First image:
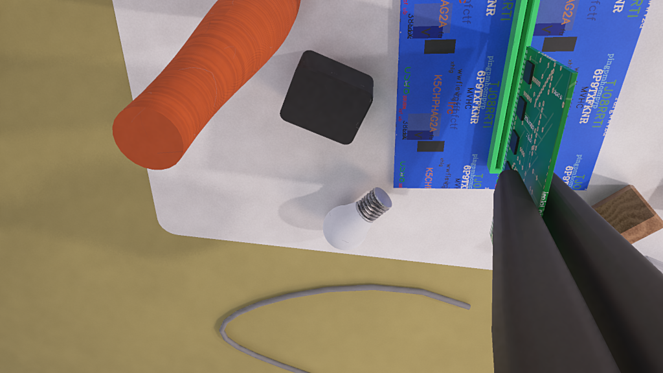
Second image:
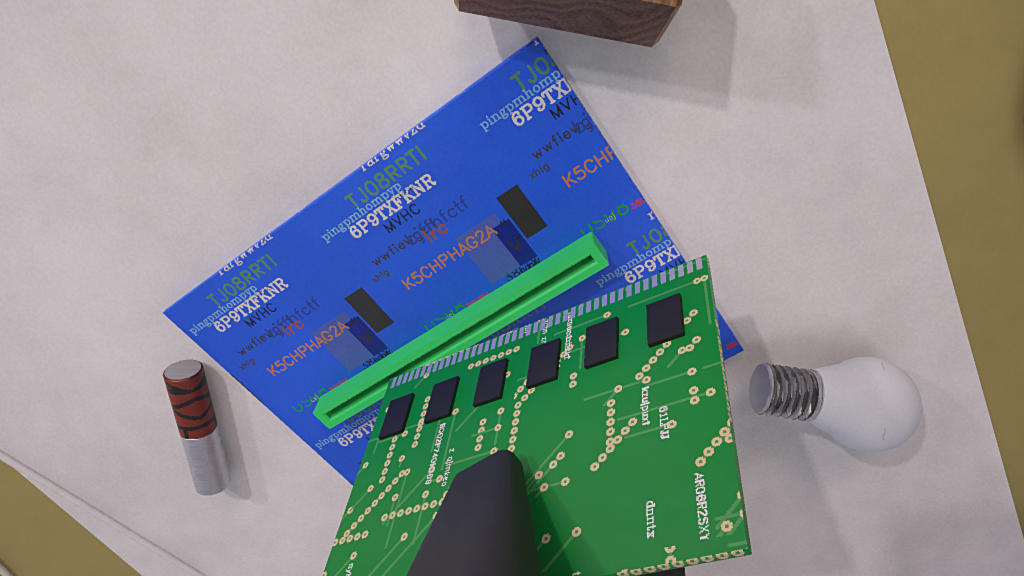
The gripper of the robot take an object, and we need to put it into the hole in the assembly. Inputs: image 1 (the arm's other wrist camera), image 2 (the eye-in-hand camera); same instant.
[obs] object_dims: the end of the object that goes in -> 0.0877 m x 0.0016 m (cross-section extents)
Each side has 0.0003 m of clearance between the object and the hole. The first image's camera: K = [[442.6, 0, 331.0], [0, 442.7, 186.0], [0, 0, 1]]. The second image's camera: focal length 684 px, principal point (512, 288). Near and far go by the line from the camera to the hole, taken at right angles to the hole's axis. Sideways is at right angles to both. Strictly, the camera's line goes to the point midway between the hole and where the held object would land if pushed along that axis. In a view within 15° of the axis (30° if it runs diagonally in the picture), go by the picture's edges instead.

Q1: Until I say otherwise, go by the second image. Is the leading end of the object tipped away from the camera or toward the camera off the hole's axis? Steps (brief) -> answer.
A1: If it were straight, the object would be seen about 33° from end-on
It's seen about 44° from end-on
Its tail end leans 44 - 33 = 11° away from the camera, so its leading end points toward the camera
So: toward

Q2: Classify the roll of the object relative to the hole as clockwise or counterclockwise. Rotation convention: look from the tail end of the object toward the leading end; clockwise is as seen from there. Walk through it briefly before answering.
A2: Across its leading end, its midline runs from (398, 377) to (697, 260)
Matched to the hole, that would run from (402, 382) to (693, 254)
So it's rolled about 3° clockwise
So: clockwise

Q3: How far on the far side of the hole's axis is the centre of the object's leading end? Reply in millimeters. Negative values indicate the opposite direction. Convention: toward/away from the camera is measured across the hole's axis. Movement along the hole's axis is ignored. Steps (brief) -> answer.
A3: The second image: leading end at (530, 325), hole at (450, 344)
The first image: leading end at (508, 148), hole at (514, 84)
Let g be the gap along the axis, d the offset away from the second image's camera, and s the offset to the right in the second image
s ≈ 19.4 mm
In the second image it looks -7.8 mm out along the axis: 0.57 g + 0.82 d - 0.08 s = -7.8
In the first image it looks 22.6 mm out along the axis: 0.46 g - 0.88 d + 0.16 s = 22.6
Solving: g = 11.9 mm, d = -15.9 mm
So: -15.9

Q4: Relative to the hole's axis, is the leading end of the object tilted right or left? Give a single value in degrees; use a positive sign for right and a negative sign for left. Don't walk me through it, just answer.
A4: 4

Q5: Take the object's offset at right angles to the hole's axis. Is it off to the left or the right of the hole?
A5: right
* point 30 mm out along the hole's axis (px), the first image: (533, 114)
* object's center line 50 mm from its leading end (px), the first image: (530, 194)
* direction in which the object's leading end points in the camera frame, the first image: [0.20, -0.40, 0.90]
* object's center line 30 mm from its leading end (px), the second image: (515, 428)
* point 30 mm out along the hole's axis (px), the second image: (435, 419)
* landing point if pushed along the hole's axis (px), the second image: (531, 300)
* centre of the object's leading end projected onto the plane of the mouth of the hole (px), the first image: (502, 135)

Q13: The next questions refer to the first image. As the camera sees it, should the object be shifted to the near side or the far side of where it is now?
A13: the near side

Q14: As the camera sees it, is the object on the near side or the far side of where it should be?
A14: the far side
